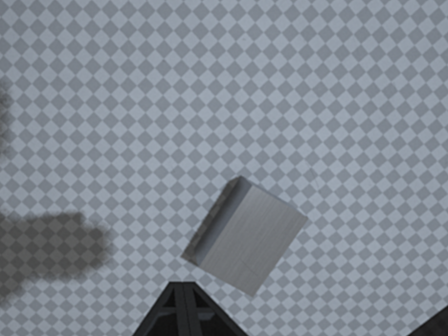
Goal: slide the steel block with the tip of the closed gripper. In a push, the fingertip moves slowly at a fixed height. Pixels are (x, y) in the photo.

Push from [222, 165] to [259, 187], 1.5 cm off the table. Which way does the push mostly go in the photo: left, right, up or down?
right

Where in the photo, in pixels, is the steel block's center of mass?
[246, 234]

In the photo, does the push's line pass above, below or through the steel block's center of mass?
Above it

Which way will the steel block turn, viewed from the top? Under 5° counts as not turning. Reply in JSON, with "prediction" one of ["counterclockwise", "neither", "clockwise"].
{"prediction": "clockwise"}
